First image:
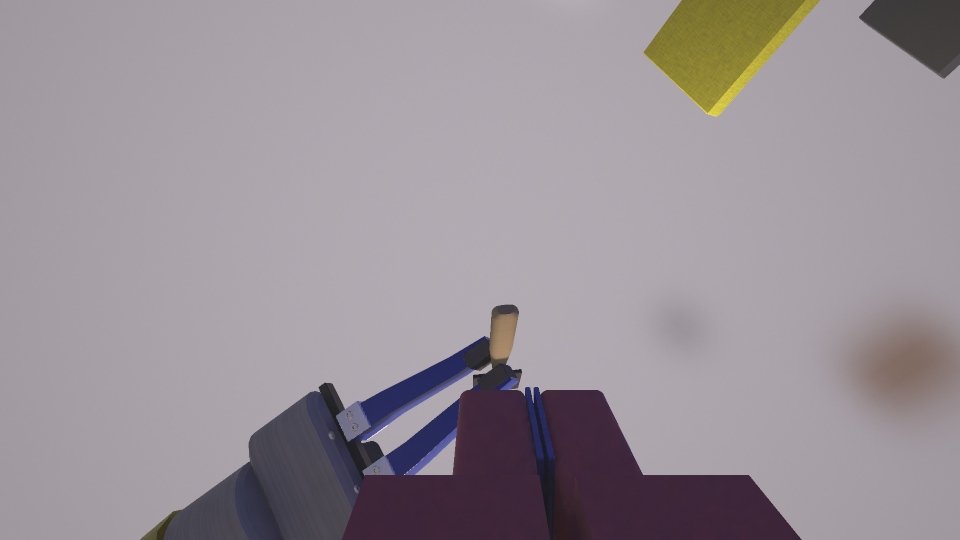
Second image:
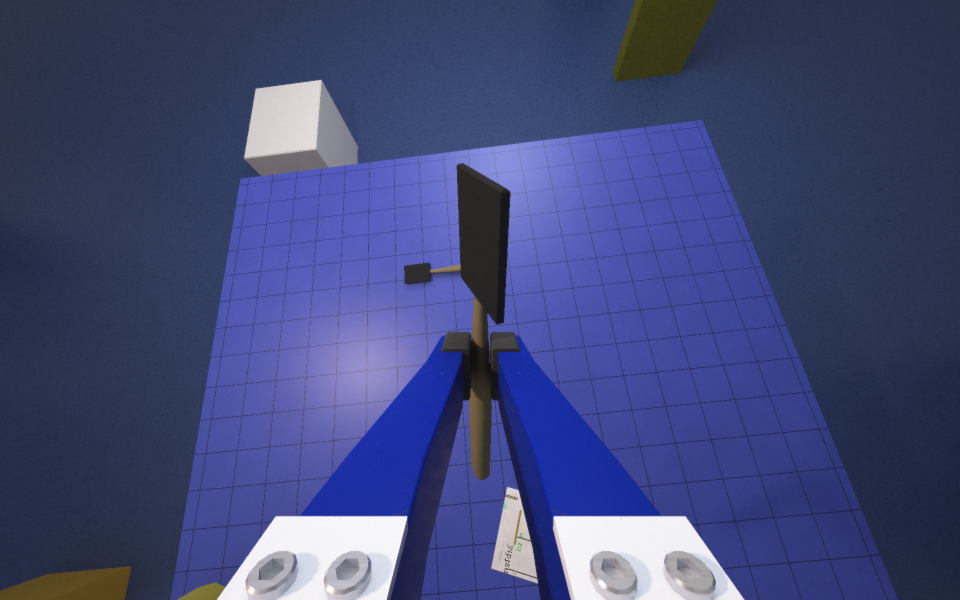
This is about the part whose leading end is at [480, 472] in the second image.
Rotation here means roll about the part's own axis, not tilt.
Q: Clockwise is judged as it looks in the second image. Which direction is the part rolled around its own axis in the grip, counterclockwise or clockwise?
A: counterclockwise
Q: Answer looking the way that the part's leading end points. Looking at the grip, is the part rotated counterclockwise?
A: yes
